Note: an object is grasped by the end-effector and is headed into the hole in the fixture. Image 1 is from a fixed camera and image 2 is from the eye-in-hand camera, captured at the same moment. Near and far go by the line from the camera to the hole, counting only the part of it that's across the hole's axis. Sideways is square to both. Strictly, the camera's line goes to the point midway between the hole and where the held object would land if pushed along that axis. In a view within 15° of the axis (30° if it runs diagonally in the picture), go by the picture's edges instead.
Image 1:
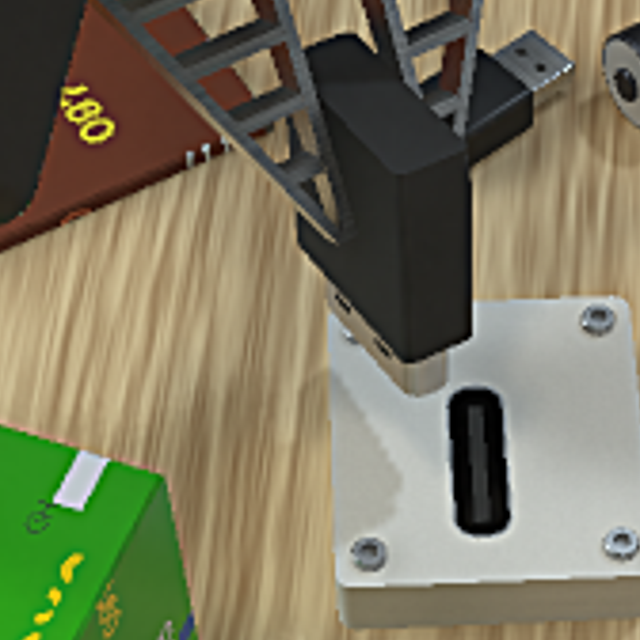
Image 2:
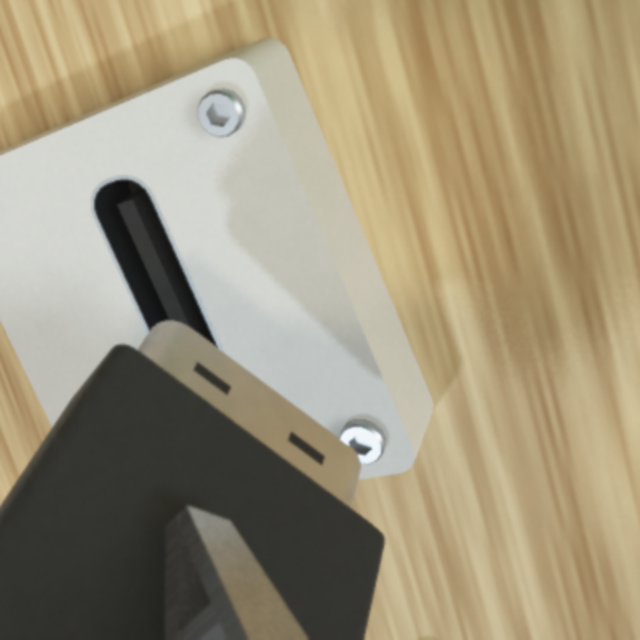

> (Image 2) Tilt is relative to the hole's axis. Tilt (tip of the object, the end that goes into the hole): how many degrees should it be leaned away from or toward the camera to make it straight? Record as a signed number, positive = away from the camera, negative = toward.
4°
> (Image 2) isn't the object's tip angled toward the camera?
yes
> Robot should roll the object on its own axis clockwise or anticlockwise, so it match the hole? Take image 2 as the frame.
clockwise
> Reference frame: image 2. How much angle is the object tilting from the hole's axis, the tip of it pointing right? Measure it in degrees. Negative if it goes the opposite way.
-8
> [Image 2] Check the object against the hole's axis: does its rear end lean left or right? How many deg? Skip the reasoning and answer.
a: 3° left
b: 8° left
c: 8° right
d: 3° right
c
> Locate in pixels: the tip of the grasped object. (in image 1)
[386, 340]
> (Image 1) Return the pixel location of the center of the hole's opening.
[478, 460]
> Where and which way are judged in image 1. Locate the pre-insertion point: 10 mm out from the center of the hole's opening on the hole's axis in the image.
[479, 423]
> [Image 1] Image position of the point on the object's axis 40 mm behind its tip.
[375, 134]
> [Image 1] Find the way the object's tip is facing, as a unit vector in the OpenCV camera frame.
[0.01, 0.60, 0.80]
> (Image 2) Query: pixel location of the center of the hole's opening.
[157, 282]
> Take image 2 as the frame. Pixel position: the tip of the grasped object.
[251, 405]
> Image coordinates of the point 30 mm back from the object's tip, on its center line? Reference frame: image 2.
[163, 609]
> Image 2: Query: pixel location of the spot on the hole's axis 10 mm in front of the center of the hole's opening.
[124, 313]
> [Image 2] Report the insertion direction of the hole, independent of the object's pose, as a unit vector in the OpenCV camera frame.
[0.43, -0.35, 0.83]
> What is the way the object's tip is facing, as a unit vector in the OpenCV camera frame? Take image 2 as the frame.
[0.36, -0.48, 0.80]
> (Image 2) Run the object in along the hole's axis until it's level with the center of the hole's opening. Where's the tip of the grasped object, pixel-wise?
[291, 345]
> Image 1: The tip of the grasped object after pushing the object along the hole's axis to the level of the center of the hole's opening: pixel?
[388, 399]
